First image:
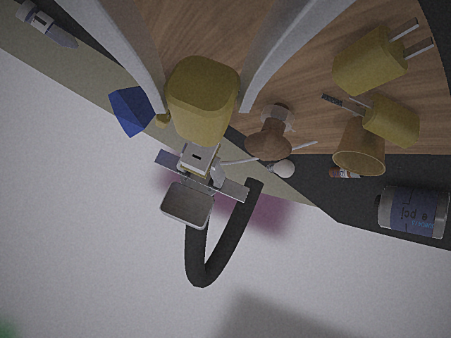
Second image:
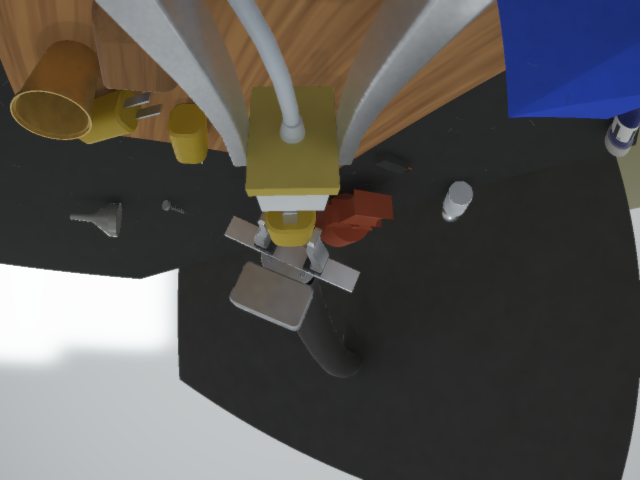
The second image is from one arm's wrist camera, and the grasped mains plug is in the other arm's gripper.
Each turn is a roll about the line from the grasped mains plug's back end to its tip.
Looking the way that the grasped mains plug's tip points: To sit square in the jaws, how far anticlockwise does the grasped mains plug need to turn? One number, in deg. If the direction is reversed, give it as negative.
26
